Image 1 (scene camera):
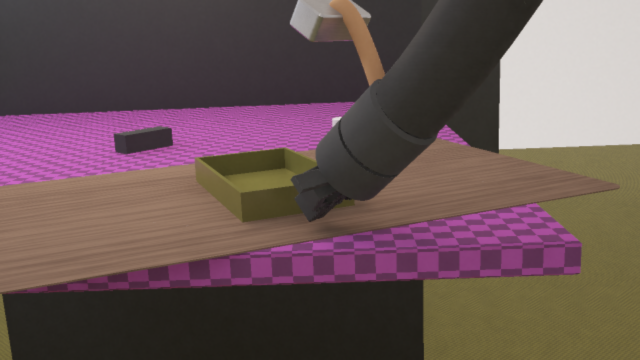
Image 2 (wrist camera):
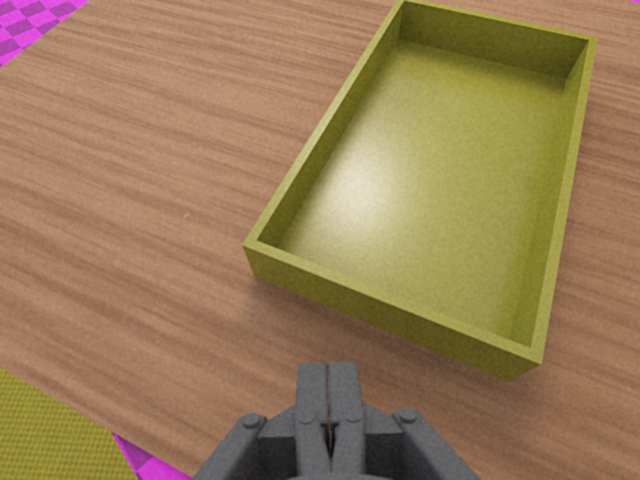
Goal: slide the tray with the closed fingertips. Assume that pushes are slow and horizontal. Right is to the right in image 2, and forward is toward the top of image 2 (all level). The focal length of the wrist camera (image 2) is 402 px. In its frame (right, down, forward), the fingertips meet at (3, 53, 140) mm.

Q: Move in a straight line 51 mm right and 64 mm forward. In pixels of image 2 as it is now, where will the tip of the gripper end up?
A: (446, 235)

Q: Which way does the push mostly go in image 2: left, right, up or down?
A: up

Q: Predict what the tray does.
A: It slides, and turns counterclockwise by about 10° (seen from above).
